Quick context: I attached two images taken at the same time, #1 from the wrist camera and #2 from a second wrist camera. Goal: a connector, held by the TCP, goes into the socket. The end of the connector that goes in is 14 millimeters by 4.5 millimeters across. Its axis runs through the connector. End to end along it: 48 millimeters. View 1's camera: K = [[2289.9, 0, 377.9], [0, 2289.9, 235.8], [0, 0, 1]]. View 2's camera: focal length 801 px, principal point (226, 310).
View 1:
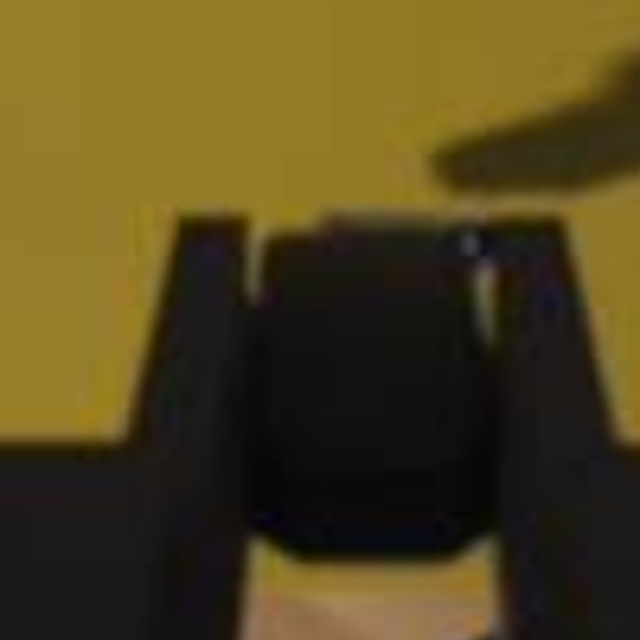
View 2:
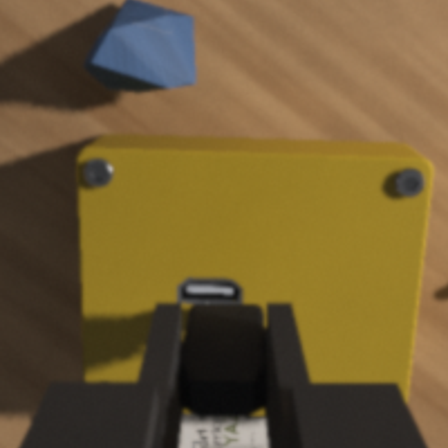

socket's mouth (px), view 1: (410, 248)
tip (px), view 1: (362, 250)
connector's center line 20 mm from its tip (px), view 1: (367, 345)
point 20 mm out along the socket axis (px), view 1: (421, 335)
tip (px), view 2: (227, 312)
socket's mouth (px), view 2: (210, 291)
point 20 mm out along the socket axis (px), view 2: (206, 319)
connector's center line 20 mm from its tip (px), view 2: (225, 342)
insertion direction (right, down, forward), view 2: [0.02, -0.33, 0.94]
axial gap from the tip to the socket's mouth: 7.7 mm
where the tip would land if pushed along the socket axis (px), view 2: (227, 301)
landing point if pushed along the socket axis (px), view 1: (360, 220)
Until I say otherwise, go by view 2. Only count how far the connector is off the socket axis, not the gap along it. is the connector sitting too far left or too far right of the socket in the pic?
too far right
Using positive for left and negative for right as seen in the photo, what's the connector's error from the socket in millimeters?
-4.6 mm
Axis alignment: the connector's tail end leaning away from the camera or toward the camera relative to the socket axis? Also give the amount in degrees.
1° toward
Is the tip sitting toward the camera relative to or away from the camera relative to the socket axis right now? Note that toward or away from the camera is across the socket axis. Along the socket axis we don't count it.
away
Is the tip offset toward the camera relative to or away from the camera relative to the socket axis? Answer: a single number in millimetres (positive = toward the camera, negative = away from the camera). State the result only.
-2.2
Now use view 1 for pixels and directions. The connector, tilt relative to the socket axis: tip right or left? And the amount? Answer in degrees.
0°
